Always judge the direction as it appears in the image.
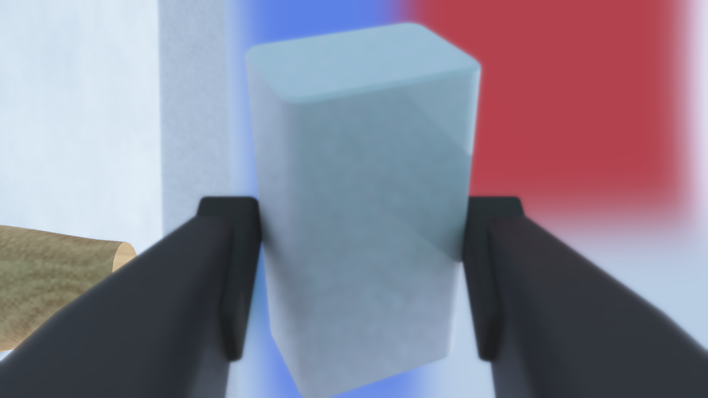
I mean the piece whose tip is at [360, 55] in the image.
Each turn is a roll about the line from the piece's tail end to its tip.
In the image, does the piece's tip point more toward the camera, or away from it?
Toward
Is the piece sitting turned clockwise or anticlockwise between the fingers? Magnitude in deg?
24° anticlockwise
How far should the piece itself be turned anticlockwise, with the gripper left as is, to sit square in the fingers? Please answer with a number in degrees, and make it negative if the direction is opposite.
-24
